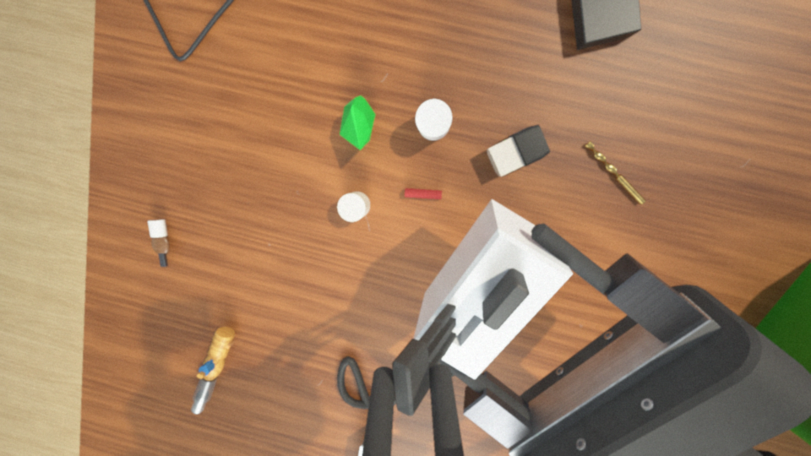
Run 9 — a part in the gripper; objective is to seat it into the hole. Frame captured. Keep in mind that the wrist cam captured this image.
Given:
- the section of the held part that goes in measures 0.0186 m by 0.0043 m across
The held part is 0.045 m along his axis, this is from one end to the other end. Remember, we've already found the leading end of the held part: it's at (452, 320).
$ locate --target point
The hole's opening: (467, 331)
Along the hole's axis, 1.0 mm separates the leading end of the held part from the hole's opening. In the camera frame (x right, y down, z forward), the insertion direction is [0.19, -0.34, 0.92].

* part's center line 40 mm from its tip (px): (408, 381)
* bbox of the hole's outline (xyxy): [451, 314, 483, 347]
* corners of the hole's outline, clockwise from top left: (474, 314), (483, 319), (460, 347), (451, 342)
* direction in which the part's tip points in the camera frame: [0.51, -0.33, 0.80]
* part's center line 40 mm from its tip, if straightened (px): (445, 389)
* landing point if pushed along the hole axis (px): (452, 318)
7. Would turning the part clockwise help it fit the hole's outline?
Yes.
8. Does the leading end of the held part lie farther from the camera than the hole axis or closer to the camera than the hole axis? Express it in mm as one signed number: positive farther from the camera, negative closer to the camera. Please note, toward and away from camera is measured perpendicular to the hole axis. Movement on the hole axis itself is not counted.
-5.9
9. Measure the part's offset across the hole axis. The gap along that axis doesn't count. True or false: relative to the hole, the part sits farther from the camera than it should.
False
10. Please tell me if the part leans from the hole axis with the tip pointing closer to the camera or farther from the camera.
closer
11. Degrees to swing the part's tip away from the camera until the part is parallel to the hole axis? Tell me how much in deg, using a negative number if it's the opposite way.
1.8
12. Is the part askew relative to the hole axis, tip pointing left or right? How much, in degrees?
right, 19.8 degrees
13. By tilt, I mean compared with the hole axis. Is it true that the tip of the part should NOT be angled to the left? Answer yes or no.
no
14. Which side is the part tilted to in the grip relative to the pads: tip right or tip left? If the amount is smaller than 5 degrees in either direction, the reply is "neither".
right
